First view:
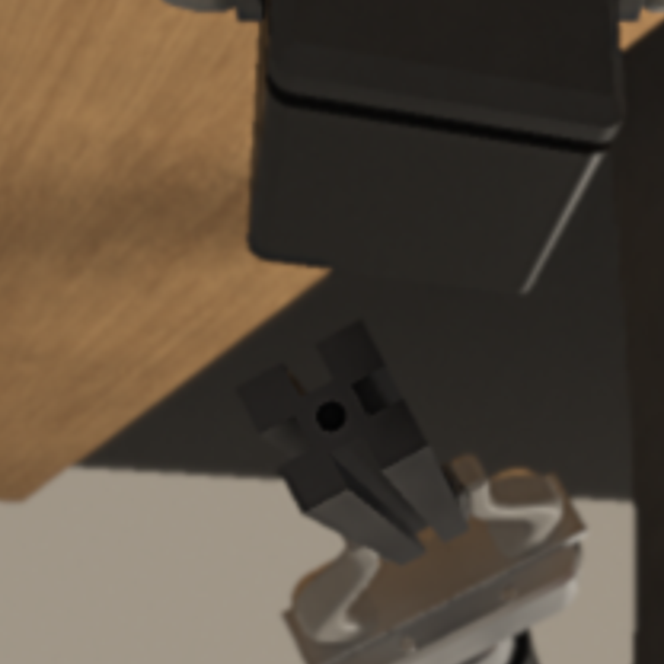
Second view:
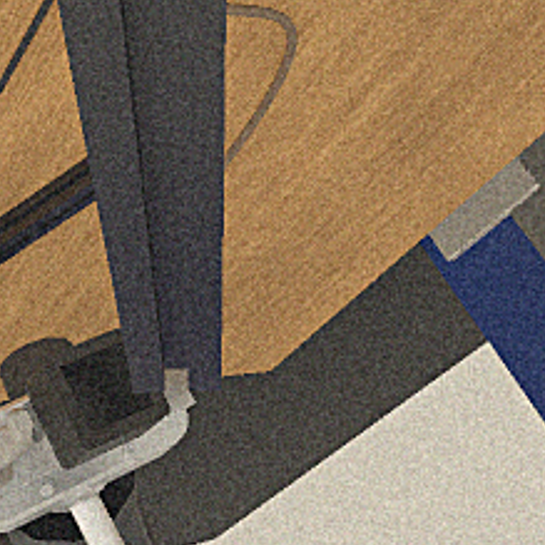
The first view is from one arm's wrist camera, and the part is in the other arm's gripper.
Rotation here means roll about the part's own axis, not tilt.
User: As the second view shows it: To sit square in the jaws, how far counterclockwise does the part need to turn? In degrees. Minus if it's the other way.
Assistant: 1
